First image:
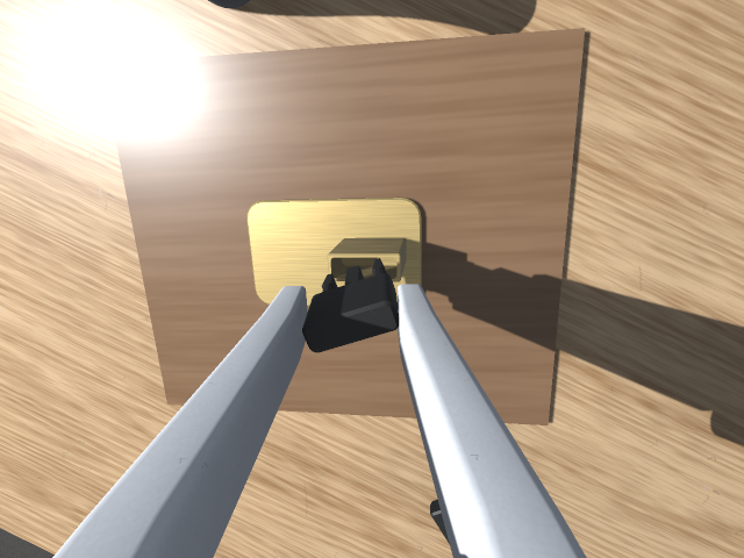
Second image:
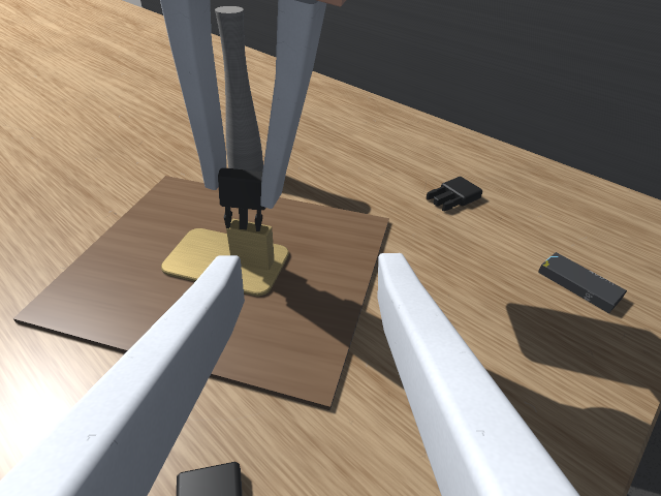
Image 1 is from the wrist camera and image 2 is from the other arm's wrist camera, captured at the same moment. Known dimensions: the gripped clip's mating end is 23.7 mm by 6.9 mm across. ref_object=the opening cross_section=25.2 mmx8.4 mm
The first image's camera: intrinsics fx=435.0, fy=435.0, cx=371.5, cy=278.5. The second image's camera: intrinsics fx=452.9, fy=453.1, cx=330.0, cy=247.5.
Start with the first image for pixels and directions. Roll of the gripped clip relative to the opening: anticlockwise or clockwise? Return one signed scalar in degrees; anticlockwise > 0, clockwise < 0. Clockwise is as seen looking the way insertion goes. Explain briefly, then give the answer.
Across its tip, its midline runs from (329, 283) to (383, 266)
Matched to the opening, that would run from (327, 275) to (384, 273)
So it's rolled about 16° anticlockwise
Answer: 16
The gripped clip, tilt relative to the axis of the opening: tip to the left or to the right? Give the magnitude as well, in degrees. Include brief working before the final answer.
Tip at (356, 274)
30 mm back along its center line: (352, 309)
If it were straight, that would be at (338, 301)
The difference has a component of 13.3 px to the right
At about 3.16 px/mm, that's 13.3 / 3.16 = 4.2 mm
Its rear end leans asin(4.2 / 30) = 8° that way, so its tip points to the left
Answer: 8 degrees left
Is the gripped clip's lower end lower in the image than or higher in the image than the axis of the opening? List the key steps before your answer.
Tip at (356, 274), opening at (363, 268)
Gap along the axis ≈ 1.7 mm
Pushed straight in, it lands at (357, 273)
Its miss has a component of 5.7 px toward the bottom of the picture
Scale that way ≈ 2.55 px/mm
Offset = 5.7 / 2.55 = 2.2 mm
Answer: Lower
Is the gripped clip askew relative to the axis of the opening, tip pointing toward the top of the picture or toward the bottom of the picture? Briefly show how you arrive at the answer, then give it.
Tip at (356, 274)
30 mm back along its center line: (352, 309)
If it were straight, that would be at (338, 301)
The difference has a component of 7.7 px toward the bottom of the picture
At about 3.02 px/mm, that's 7.7 / 3.02 = 2.5 mm
Its rear end leans asin(2.5 / 30) = 5° that way, so its tip points toward the top of the picture
Answer: Up
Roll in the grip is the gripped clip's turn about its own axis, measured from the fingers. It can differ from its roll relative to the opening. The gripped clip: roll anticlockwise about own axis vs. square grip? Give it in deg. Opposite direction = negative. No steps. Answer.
18
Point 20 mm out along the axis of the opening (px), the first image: (353, 284)
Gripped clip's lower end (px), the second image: (243, 226)
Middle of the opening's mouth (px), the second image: (249, 227)
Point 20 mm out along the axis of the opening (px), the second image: (246, 201)
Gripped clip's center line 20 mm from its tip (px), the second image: (243, 203)
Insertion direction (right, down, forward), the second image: [-0.03, 0.76, 0.65]
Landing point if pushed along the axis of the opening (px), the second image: (243, 228)
